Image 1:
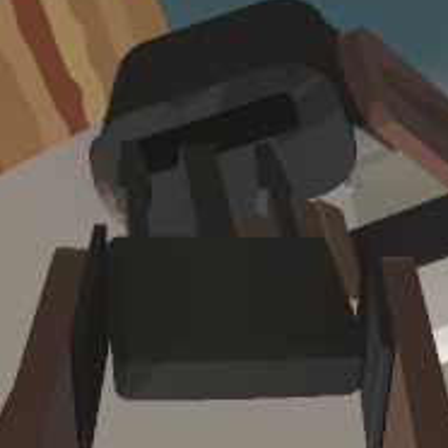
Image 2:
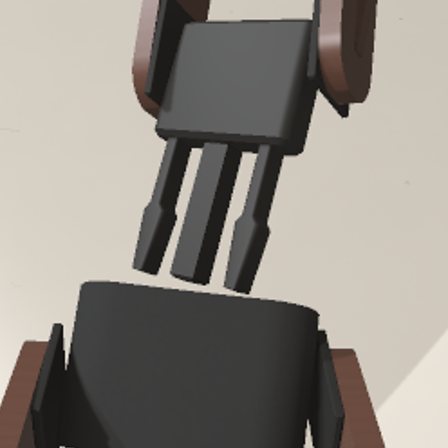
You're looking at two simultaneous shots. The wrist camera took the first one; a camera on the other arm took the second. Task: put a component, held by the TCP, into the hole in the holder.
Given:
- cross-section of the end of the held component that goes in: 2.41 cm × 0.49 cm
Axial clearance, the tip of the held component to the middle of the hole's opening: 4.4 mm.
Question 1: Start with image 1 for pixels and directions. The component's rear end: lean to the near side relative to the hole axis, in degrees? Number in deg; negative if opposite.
-1.9
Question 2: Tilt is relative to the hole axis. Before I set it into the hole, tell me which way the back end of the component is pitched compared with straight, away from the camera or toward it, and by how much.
Away from the camera by 1.9°
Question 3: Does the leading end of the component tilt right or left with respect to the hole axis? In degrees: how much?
Left, 9.3°
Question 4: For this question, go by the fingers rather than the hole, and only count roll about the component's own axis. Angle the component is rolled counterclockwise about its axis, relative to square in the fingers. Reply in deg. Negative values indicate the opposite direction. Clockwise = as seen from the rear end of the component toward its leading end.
-4.9
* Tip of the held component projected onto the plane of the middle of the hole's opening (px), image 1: (197, 141)
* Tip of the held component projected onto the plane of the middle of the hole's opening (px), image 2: (184, 307)
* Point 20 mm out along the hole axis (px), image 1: (208, 209)
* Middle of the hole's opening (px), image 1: (213, 135)
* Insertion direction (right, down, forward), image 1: [-0.01, -0.34, 0.94]
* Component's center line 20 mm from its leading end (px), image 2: (218, 167)
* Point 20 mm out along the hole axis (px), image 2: (216, 193)
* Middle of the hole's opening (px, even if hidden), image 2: (200, 309)
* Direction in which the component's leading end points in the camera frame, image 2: [-0.25, 0.94, -0.25]
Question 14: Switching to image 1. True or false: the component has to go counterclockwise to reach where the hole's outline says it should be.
True.
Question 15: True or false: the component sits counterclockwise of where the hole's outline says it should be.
False.
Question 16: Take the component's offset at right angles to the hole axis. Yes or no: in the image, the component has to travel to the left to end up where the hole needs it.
No
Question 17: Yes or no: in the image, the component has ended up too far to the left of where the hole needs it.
Yes
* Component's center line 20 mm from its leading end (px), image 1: (213, 239)
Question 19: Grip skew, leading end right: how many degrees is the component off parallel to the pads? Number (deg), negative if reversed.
-9.2
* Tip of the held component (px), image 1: (195, 156)
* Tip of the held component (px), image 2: (188, 281)
